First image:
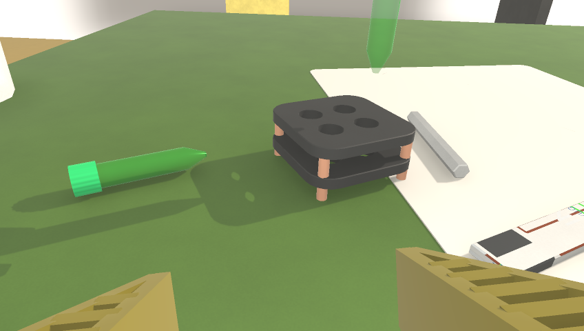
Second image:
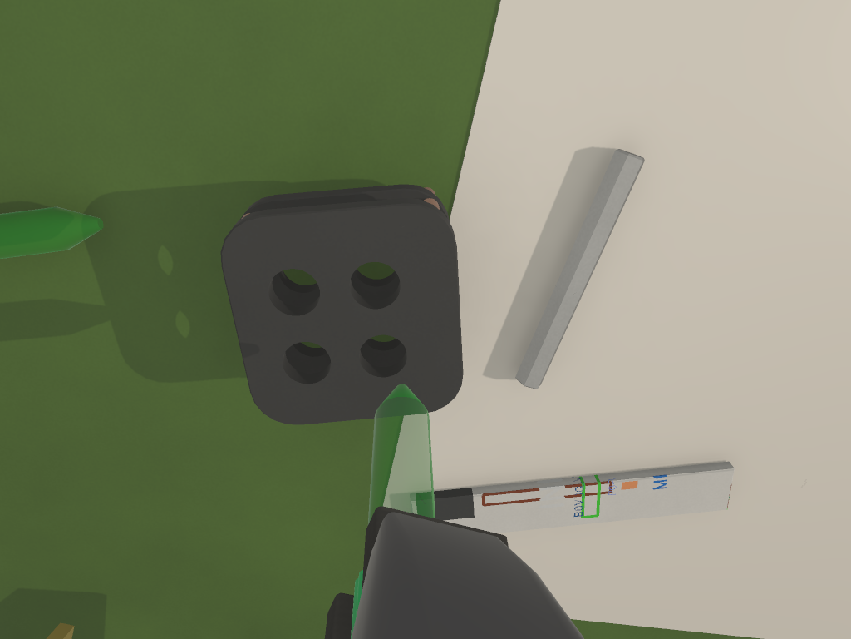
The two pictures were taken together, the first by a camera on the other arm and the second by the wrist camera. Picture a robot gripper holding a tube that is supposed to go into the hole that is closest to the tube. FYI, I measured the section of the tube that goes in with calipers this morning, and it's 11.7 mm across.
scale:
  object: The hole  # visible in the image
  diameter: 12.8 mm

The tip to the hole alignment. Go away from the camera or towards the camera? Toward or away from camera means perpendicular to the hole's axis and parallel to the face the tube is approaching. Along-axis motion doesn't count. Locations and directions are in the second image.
Away

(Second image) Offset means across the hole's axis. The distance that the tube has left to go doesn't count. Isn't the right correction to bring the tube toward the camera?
No

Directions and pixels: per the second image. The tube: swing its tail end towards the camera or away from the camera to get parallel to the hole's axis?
Towards

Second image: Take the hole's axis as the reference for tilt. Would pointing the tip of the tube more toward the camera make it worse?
Yes

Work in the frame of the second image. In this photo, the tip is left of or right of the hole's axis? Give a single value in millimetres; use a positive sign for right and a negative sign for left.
+4.5

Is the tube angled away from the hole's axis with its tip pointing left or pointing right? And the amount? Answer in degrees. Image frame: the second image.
Right, 1°

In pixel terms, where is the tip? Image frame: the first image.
(375, 72)

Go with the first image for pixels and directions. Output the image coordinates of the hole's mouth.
(366, 122)

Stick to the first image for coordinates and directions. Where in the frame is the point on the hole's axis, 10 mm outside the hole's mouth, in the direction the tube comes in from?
(368, 103)

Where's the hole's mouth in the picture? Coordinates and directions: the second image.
(383, 356)

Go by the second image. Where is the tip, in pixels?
(401, 389)

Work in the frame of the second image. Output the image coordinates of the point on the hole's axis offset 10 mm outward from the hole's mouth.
(382, 375)

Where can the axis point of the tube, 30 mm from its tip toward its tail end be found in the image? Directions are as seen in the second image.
(401, 485)

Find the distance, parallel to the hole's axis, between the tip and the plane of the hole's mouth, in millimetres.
23.6 mm

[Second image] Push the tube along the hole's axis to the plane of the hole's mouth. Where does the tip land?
(400, 341)

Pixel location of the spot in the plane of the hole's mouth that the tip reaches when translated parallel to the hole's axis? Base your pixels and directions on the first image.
(369, 118)

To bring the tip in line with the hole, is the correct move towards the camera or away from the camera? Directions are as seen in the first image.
Towards

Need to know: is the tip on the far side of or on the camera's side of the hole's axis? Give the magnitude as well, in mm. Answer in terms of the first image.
Far side, 6.1 mm

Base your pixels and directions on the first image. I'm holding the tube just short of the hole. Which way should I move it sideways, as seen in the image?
Left.

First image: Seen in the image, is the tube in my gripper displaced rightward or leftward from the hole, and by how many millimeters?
Rightward, 1.4 mm
